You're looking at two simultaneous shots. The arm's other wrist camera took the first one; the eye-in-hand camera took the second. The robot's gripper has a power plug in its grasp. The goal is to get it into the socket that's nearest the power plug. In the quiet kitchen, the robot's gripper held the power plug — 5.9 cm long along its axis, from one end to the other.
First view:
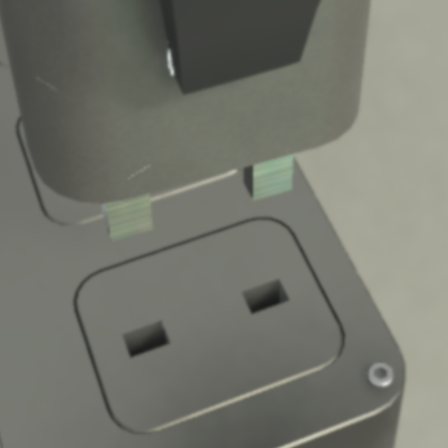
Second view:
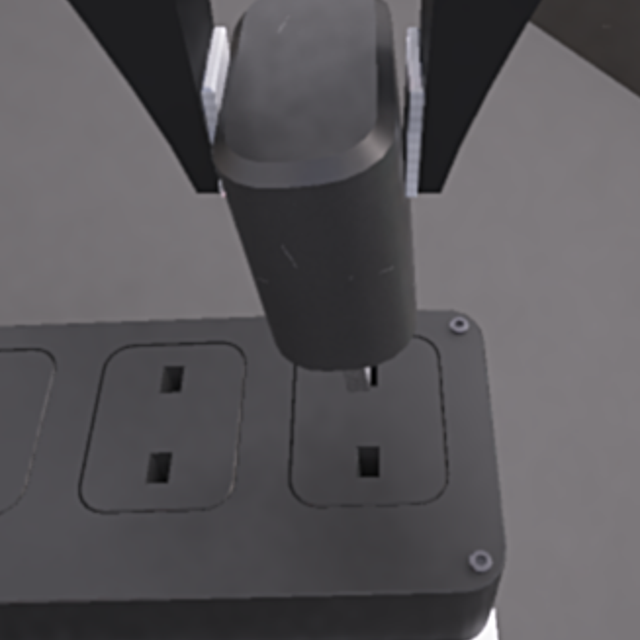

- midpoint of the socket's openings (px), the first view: x=206, y=317
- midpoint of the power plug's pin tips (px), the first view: x=199, y=207
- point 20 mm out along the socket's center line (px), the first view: x=197, y=252
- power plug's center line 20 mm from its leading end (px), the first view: x=194, y=108
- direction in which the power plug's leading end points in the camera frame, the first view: [0.00, 0.70, 0.72]
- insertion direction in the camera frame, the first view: [0.04, 0.63, 0.78]
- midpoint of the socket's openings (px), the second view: x=367, y=415
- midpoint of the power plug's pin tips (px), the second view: x=359, y=331
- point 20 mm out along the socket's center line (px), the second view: x=362, y=367
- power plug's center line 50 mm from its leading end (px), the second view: x=315, y=113
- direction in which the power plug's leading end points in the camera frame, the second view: [0.12, 0.63, 0.76]
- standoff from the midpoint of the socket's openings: 31 mm
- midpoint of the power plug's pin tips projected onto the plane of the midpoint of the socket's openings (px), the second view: x=367, y=410
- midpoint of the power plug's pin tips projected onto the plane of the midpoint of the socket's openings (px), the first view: x=213, y=314
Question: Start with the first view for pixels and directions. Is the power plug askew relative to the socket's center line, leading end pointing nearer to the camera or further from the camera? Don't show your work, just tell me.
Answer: nearer
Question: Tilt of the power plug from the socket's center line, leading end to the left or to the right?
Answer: left
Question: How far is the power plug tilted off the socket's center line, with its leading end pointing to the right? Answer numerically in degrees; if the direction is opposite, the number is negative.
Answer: -3
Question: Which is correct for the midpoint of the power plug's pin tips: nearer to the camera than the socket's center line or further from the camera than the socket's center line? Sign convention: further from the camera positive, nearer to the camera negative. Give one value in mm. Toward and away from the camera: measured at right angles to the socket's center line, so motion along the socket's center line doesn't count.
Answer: 0
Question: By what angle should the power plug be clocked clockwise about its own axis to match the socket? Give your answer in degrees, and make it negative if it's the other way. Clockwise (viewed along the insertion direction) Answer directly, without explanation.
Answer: 0
